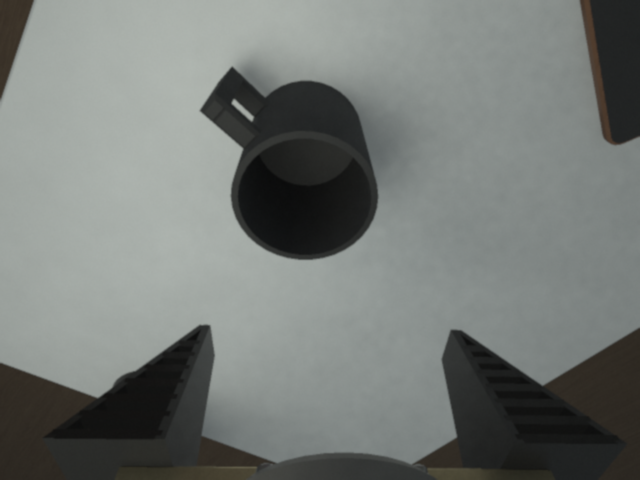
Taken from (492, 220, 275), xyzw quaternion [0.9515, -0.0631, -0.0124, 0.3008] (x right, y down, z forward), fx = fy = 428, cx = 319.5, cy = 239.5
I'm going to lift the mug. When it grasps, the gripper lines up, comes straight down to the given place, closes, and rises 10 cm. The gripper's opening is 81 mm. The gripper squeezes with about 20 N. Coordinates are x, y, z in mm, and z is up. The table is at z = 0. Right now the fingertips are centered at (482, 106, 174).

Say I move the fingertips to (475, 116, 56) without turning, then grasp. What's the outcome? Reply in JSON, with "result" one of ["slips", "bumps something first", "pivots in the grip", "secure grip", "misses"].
{"result": "secure grip"}

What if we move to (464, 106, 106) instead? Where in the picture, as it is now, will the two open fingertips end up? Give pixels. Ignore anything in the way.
(202, 234) and (371, 239)

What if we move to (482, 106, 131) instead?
(231, 264) and (420, 268)
